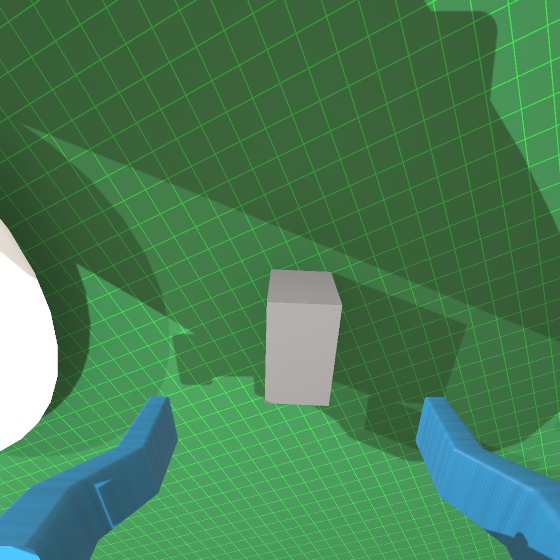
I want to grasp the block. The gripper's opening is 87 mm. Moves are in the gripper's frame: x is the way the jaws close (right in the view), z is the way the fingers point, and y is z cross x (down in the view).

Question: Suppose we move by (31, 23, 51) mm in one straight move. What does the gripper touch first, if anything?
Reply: The table

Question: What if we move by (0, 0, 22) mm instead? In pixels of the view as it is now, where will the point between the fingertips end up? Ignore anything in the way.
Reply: (294, 376)

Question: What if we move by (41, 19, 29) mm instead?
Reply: (383, 398)
